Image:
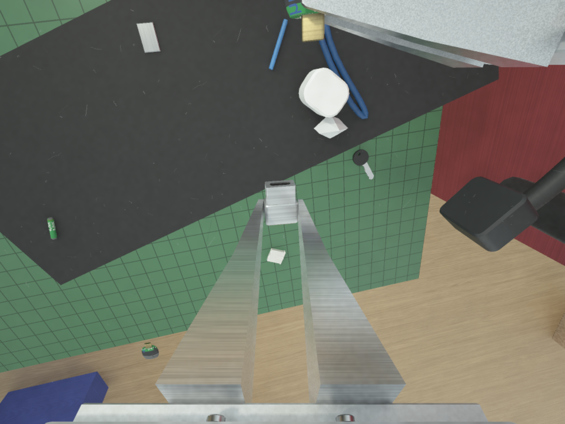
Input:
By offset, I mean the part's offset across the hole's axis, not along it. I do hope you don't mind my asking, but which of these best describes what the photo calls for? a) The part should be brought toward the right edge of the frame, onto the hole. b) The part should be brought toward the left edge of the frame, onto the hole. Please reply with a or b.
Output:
b
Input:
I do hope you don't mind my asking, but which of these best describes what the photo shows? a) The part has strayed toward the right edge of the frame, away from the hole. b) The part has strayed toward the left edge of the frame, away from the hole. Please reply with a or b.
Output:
a
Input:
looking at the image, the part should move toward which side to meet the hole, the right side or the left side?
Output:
the left side
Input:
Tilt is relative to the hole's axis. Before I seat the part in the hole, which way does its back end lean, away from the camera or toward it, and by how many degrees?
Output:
Away from the camera, by 7 degrees.
